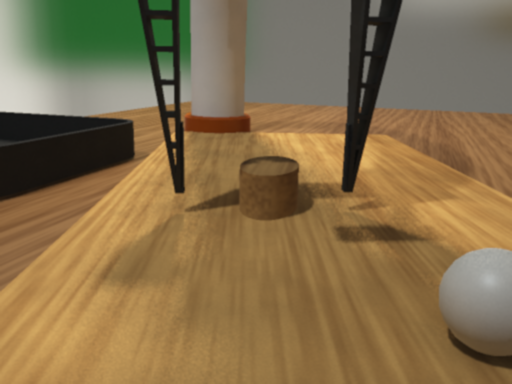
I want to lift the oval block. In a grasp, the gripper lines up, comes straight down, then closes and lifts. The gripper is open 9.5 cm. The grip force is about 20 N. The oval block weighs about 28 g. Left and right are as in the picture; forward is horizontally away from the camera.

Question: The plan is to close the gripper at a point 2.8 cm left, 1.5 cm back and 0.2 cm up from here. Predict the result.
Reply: A finger catches its edge, and pushes it aside.
